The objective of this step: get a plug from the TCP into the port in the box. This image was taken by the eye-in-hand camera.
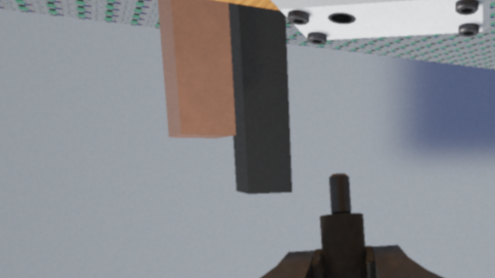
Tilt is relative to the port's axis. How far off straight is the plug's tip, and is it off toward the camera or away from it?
5°, away from the camera
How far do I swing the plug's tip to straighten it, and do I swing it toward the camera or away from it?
5°, toward the camera
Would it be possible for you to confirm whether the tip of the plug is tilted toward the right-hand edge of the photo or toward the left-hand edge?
It is tilted toward the left-hand edge.
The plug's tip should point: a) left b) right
b
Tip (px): [338, 174]
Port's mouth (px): [341, 18]
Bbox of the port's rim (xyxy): [331, 13, 352, 22]
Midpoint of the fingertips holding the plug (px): [344, 263]
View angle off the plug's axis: 80°
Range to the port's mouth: 14.1 cm
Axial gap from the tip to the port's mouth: 41 mm
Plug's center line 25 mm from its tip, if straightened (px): [337, 267]
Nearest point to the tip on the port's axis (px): [338, 174]
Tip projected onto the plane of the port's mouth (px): [341, 18]
